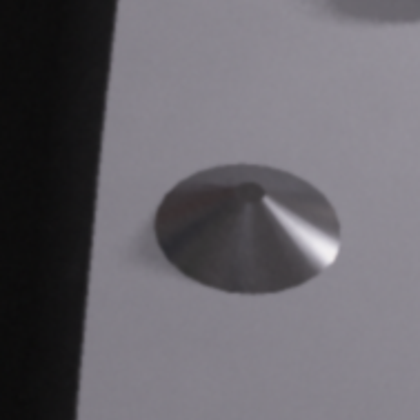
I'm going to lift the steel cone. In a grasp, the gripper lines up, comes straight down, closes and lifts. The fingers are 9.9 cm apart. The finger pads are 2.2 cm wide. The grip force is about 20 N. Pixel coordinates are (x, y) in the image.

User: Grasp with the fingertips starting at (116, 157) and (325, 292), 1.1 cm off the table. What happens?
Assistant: It slips out of the fingers as they lift.
